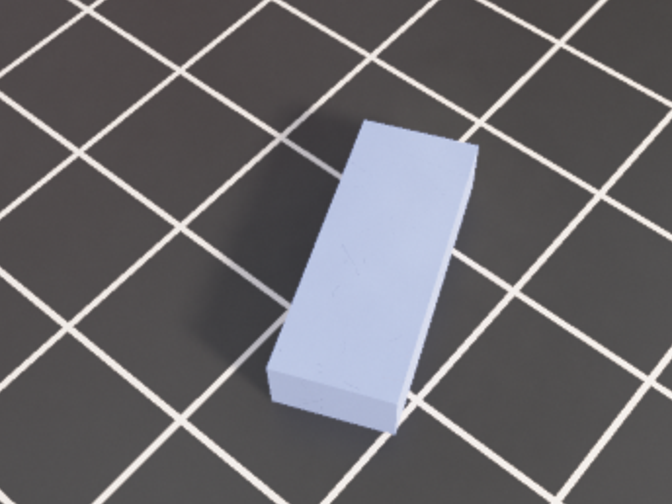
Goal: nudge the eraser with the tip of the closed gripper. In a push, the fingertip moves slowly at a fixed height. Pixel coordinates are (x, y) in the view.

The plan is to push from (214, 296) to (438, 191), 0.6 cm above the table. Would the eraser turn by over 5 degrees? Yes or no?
Yes
